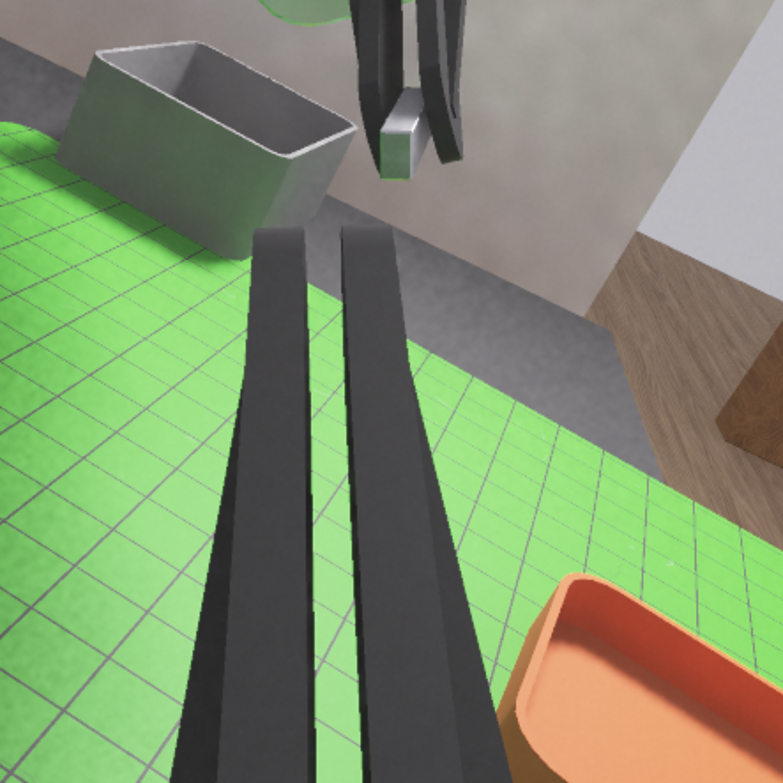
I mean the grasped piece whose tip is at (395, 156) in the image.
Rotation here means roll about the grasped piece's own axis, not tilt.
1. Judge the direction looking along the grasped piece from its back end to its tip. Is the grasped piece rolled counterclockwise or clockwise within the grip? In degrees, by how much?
15° counterclockwise

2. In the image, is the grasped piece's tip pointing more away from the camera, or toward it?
Toward

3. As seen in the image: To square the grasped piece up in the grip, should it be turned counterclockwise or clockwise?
Counterclockwise
